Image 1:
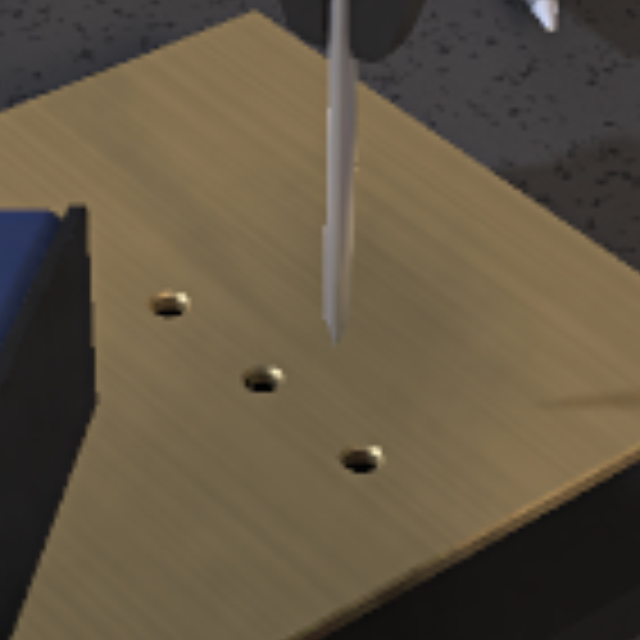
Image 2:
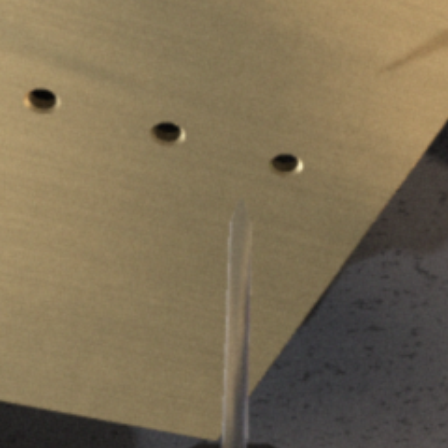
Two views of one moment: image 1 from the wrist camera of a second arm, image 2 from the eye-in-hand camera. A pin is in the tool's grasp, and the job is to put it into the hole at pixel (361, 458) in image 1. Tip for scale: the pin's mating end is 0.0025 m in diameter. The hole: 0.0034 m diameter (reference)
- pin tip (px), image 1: (336, 345)
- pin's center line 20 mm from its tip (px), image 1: (340, 172)
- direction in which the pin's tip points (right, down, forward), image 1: [-0.05, 0.77, 0.63]
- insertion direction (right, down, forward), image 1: [-0.05, 0.77, 0.63]
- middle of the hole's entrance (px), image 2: (285, 165)
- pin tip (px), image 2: (241, 198)
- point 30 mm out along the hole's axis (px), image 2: (286, 373)
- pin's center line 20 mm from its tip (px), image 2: (237, 343)
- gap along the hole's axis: 9 mm
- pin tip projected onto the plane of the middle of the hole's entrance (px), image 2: (243, 142)
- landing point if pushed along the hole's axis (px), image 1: (335, 417)

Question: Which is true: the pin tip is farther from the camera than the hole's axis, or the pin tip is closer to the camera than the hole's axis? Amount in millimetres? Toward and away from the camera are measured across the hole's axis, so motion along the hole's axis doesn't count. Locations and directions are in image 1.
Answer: 6 mm farther

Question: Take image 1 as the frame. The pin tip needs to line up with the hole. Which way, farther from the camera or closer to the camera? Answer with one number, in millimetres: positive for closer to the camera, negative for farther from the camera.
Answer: 6

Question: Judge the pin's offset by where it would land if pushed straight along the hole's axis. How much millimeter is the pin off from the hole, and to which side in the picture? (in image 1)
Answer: 3 mm to the left

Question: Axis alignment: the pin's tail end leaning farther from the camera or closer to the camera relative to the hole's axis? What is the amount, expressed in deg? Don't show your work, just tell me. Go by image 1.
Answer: 0°

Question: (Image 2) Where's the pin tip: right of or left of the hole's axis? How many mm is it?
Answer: 5 mm left

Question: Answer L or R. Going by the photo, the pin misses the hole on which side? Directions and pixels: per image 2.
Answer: L
